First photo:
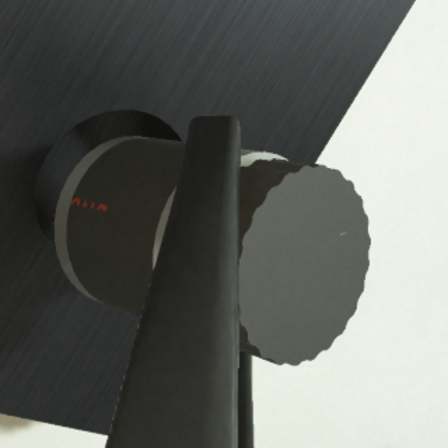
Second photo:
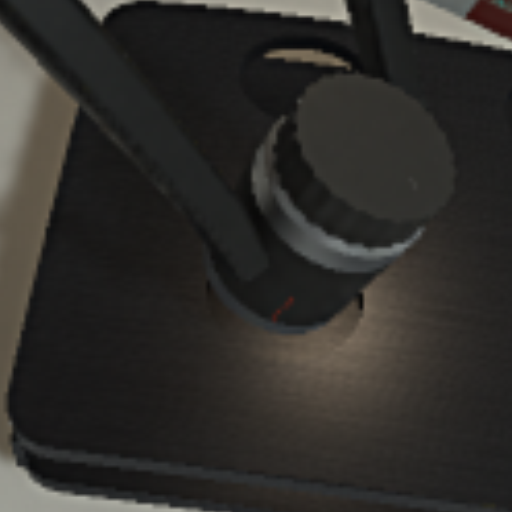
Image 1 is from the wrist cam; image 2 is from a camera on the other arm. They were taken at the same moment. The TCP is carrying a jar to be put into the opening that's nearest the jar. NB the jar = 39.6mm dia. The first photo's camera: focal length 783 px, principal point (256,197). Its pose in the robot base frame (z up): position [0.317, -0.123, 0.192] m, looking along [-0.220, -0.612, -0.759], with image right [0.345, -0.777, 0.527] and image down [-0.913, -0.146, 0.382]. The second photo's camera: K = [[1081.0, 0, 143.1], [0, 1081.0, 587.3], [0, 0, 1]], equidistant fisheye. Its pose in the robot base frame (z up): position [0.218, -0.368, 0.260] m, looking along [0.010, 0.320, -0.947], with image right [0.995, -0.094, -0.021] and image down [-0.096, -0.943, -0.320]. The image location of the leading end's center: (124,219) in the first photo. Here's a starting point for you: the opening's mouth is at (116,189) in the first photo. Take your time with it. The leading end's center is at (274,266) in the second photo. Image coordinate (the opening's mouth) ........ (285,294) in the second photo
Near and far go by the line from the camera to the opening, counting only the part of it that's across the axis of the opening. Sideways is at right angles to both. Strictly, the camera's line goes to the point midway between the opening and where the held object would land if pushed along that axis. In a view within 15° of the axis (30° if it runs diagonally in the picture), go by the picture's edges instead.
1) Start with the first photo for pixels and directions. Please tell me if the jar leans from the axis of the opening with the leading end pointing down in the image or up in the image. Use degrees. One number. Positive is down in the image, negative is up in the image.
18

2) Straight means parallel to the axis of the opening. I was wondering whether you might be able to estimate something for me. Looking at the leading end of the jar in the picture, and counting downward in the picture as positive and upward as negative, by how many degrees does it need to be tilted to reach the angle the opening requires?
-18°
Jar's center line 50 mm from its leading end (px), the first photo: (279,258)
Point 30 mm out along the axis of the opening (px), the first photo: (170,241)
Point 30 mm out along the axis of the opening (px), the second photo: (296,223)
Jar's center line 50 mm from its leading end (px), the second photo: (361,163)
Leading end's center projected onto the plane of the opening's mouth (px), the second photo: (270,290)
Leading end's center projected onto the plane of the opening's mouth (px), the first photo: (106,201)

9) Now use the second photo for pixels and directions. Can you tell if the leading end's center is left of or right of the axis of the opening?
Left

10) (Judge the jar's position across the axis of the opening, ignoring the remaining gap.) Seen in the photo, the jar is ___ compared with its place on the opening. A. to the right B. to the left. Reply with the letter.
B

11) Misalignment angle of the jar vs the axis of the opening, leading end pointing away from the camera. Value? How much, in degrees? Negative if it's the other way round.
4
